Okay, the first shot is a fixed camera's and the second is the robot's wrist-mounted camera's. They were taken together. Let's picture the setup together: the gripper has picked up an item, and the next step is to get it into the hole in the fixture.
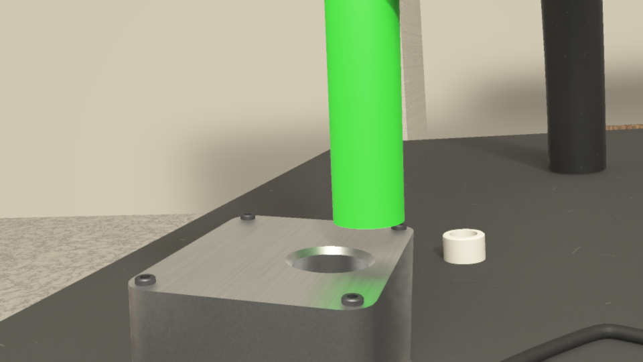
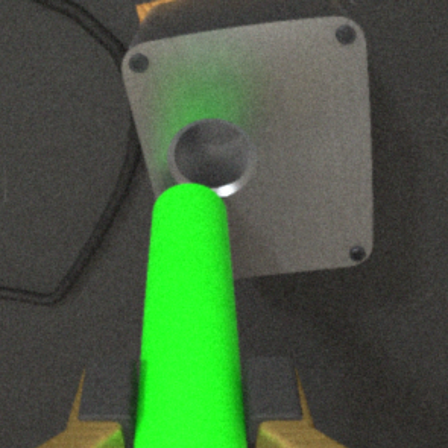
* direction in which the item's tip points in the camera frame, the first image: [0.04, 0.99, 0.16]
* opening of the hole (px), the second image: (212,158)
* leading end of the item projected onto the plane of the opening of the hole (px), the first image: (368,249)
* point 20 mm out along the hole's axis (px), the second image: (210,191)
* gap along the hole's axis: 9 mm
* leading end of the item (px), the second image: (189,215)
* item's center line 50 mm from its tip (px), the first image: (363,57)
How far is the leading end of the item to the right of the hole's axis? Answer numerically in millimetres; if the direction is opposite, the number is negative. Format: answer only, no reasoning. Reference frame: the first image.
12
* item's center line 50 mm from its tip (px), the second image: (190,328)
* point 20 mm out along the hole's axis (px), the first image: (330,193)
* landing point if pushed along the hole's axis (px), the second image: (191,200)
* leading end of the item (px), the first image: (368,220)
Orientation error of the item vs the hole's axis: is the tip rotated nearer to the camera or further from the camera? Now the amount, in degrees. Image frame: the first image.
nearer, 1°
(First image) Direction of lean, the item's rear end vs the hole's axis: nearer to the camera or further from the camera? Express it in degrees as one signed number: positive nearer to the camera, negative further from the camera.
-1
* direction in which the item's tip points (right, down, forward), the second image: [-0.01, -0.72, 0.69]
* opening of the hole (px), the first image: (330,258)
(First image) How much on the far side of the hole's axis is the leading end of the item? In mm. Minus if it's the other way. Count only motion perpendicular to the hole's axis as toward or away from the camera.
11
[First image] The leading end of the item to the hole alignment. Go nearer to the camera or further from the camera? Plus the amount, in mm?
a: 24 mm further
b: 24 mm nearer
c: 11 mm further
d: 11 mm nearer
d
